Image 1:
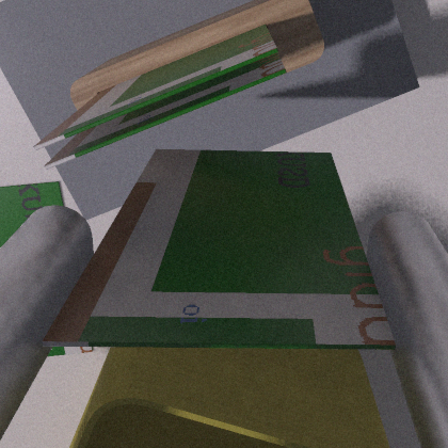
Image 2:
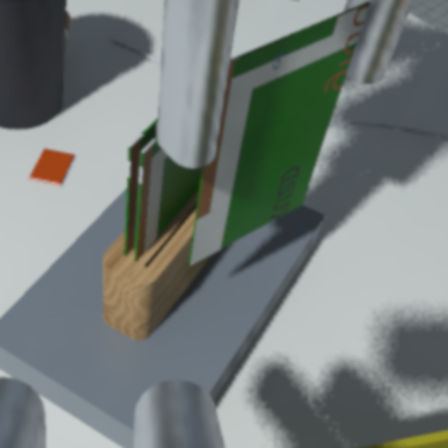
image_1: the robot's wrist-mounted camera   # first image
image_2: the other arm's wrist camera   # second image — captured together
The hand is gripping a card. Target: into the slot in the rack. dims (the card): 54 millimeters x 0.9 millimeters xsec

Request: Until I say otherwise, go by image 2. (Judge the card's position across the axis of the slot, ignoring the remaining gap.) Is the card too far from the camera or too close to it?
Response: Too close to the camera, by 2.4 mm.
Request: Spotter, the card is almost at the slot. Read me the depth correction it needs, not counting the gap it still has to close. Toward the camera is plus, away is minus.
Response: -2.4 mm
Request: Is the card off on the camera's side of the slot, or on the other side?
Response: the camera's side
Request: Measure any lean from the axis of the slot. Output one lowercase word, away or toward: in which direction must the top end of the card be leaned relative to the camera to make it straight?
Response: away
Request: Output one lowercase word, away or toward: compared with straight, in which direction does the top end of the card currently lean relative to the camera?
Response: toward
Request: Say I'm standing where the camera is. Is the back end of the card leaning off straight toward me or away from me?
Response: Toward
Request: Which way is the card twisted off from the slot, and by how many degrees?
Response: Clockwise, 23°
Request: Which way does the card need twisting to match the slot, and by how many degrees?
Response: Counterclockwise, 23°
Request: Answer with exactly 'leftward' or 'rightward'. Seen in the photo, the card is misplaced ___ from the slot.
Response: rightward
